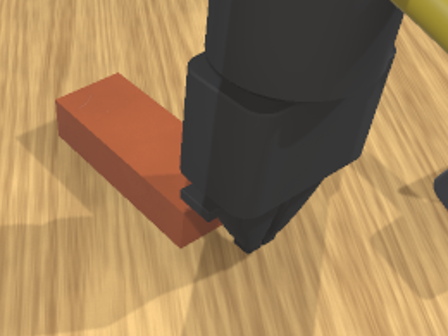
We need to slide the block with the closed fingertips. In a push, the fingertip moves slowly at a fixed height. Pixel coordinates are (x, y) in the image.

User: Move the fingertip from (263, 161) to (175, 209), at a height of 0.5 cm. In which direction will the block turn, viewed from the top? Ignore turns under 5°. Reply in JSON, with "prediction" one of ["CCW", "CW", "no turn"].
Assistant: {"prediction": "CW"}
